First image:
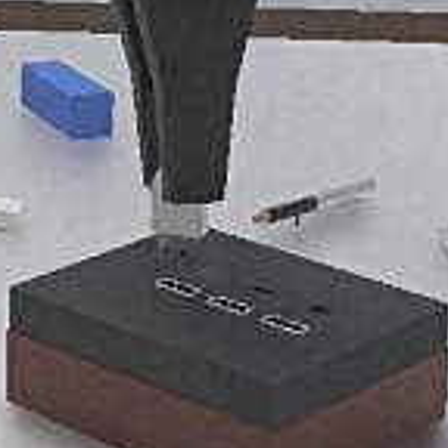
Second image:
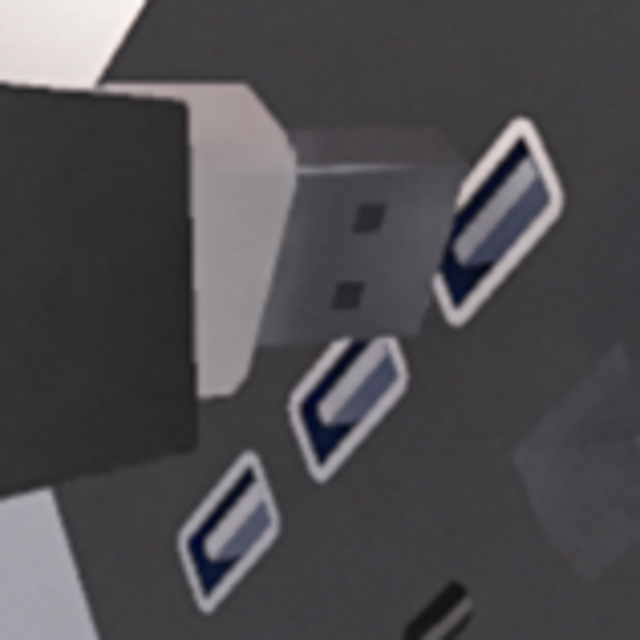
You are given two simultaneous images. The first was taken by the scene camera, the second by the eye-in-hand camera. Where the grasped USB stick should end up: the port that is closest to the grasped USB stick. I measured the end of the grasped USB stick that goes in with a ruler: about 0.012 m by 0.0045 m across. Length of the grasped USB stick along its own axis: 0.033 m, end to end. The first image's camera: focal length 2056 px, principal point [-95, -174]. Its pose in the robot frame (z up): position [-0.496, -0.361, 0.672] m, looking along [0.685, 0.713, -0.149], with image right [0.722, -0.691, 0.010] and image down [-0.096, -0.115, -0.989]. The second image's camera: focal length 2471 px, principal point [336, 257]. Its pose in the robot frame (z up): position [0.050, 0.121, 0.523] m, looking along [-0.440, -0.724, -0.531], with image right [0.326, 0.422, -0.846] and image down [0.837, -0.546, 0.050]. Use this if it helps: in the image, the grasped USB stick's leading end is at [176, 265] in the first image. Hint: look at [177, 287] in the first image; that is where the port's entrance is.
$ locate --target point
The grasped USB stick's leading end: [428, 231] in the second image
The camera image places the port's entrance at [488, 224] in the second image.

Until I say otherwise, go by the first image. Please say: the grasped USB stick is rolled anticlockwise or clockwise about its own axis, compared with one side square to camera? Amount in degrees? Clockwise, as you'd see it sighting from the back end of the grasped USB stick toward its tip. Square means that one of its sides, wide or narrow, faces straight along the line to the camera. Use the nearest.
Can't tell exactly from this view: probably between 29 degrees clockwise and 9 degrees anticlockwise. I'd look again from closer, or from another side.
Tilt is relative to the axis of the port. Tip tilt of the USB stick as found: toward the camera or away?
As found, the tip is tilted 4° away from the camera.
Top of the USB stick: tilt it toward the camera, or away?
Away
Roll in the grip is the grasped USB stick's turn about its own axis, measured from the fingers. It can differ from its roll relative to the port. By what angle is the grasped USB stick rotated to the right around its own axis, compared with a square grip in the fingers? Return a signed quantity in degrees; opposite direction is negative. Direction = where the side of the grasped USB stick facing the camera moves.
-32
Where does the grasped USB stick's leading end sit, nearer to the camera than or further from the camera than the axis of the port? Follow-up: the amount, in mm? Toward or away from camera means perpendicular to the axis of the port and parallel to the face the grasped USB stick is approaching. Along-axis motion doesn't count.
Further, 2.3 mm
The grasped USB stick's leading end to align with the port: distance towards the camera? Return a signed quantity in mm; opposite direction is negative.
+2.3
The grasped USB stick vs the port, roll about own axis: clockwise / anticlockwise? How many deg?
Anticlockwise, 24 degrees
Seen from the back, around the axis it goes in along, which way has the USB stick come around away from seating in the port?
Counterclockwise
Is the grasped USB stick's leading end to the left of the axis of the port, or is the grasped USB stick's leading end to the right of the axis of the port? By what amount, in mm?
Left, 0.6 mm
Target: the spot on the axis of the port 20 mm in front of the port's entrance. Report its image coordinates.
[179, 225]
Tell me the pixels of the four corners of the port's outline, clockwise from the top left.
[156, 283], [167, 279], [198, 290], [188, 294]
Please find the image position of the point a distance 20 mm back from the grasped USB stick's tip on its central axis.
[179, 206]
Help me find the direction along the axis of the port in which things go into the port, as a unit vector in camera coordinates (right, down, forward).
[-0.01, 0.99, 0.15]
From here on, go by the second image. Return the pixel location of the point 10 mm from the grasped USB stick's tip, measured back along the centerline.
[274, 238]
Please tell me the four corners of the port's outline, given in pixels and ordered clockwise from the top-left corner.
[523, 130], [554, 200], [455, 314], [427, 246]
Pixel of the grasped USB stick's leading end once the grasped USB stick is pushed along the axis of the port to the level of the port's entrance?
[512, 227]
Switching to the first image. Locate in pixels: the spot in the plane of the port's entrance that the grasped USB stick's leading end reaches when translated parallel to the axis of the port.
[175, 284]
